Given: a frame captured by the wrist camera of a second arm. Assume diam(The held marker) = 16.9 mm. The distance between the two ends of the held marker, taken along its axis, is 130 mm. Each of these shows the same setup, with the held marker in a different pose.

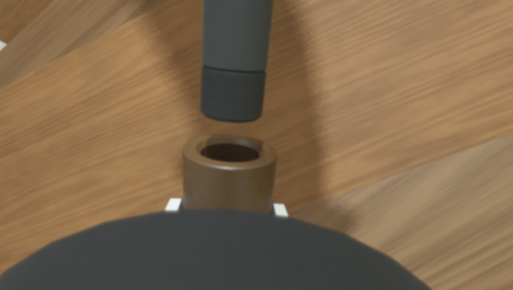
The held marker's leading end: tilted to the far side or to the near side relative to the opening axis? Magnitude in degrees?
2° to the near side
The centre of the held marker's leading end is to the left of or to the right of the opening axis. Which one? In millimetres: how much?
0.3 mm left
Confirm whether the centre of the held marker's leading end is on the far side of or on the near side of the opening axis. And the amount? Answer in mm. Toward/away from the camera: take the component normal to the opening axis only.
2.2 mm to the near side
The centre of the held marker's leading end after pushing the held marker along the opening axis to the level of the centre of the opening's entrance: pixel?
[229, 151]
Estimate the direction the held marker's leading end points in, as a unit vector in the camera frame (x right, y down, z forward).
[-0.08, 0.90, 0.44]

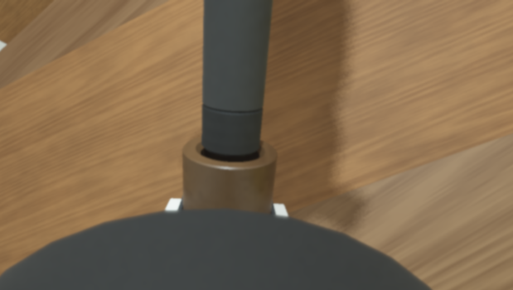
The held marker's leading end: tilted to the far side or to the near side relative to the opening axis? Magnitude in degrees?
0°
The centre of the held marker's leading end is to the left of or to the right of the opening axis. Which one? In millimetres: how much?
0.0 mm
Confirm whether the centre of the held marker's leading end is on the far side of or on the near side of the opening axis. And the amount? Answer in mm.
0.0 mm
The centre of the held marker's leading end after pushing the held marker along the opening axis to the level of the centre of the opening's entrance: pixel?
[230, 149]
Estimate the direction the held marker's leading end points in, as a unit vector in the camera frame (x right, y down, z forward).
[-0.07, 0.88, 0.47]

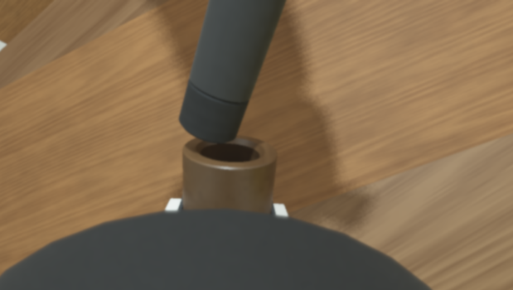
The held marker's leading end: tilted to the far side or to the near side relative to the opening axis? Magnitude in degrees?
9° to the far side
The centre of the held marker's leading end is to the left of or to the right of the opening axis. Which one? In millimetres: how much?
6.8 mm left
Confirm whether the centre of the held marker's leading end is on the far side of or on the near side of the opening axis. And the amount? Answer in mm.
0.3 mm to the near side
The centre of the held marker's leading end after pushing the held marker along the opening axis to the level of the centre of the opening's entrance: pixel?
[206, 148]
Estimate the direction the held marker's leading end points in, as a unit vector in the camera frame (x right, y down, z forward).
[-0.33, 0.76, 0.56]

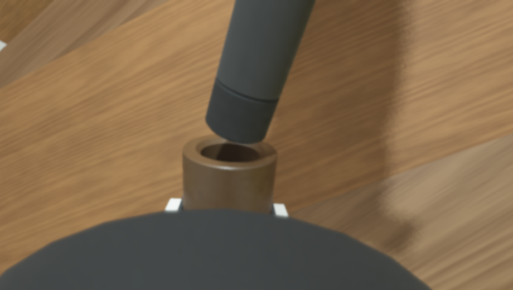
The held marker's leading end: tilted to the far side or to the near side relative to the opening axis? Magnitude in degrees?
8° to the far side
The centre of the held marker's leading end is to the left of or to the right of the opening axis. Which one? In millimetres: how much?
0.9 mm right
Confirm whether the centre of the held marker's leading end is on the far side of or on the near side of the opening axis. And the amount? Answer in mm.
5.5 mm to the near side
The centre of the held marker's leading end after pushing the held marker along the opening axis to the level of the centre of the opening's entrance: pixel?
[233, 156]
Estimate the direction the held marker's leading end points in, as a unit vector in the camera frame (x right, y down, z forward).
[-0.29, 0.77, 0.57]

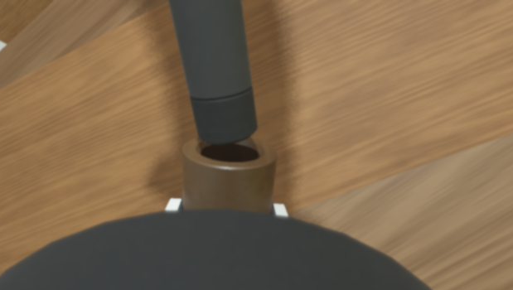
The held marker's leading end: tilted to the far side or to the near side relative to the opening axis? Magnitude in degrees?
4° to the far side
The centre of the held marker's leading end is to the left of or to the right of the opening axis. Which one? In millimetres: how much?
0.8 mm left
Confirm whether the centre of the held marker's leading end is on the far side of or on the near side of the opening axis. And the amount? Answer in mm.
1.6 mm to the near side
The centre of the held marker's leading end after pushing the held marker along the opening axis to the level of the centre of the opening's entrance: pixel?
[227, 150]
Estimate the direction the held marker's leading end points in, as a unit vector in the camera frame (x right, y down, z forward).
[0.14, 0.84, 0.53]
